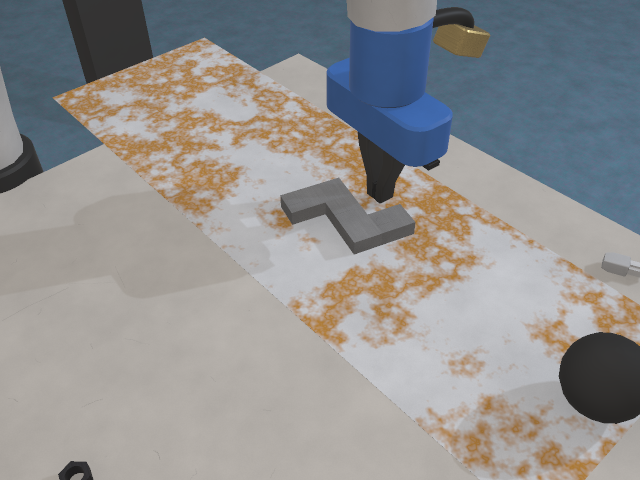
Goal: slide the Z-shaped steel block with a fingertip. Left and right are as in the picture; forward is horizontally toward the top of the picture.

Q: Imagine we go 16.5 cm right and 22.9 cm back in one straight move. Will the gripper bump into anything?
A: Yes.
